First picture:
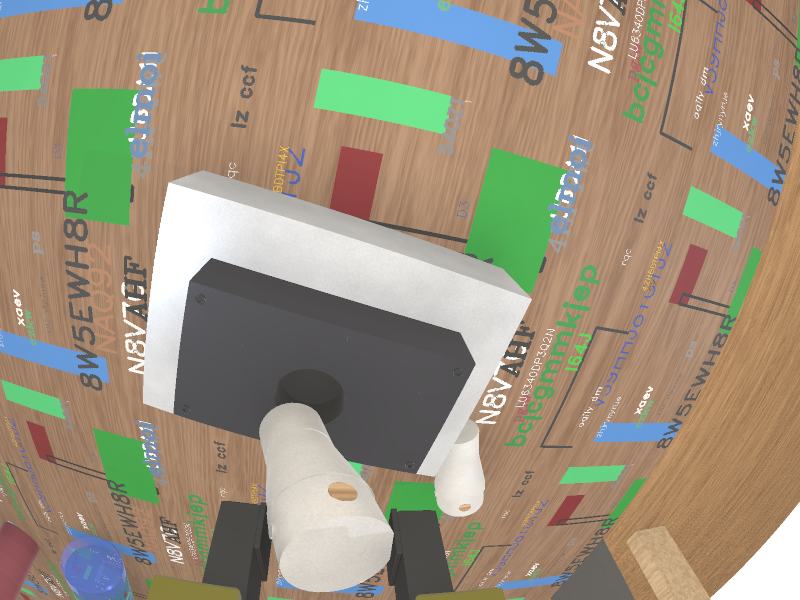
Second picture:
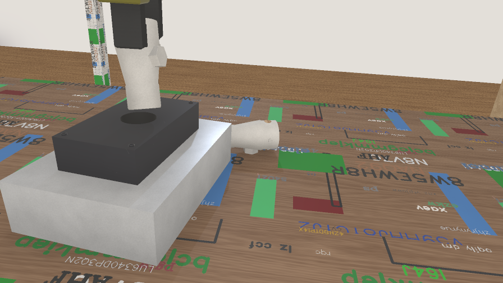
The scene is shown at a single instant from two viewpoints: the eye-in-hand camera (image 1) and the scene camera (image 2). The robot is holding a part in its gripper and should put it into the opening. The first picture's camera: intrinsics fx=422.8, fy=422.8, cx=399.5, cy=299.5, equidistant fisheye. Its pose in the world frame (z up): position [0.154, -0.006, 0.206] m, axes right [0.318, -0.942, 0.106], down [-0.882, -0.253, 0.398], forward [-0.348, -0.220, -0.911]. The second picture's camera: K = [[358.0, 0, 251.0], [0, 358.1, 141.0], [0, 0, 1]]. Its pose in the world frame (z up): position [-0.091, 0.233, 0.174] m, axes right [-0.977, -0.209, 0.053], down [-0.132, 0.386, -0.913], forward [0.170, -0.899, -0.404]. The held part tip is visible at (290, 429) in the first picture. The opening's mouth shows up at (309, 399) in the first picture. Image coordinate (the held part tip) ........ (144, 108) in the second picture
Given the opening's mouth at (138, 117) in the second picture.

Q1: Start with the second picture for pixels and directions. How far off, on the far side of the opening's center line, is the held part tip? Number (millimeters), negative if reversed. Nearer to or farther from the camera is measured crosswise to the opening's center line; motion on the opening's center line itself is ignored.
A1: -9
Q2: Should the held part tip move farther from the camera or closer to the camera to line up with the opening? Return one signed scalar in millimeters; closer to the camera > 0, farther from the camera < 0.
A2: -9
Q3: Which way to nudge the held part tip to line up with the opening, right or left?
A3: Left
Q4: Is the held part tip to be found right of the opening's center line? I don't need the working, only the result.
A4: Yes
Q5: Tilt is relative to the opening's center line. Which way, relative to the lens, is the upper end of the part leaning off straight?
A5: Away from the lens
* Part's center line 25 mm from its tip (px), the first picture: (304, 468)
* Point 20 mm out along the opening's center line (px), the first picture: (305, 431)
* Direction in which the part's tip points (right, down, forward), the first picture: [-0.40, -0.28, 0.87]
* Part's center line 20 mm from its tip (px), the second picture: (142, 83)
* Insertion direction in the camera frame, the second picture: [-0.05, 0.91, 0.40]
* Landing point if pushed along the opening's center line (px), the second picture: (145, 121)
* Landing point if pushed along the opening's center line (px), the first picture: (293, 412)
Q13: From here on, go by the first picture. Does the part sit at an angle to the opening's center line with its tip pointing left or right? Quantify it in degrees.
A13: 16 degrees left
